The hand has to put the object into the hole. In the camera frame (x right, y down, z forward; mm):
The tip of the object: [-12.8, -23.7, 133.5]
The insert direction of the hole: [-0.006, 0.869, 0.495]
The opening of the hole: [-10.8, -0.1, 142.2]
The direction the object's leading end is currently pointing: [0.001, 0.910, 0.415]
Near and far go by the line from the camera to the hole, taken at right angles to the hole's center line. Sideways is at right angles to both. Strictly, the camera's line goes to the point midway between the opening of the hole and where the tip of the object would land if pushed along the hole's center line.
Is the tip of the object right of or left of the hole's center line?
left

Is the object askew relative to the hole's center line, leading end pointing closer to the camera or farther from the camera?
closer

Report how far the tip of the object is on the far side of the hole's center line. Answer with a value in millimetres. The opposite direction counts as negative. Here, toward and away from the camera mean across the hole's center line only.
4

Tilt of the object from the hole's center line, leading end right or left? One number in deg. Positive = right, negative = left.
0
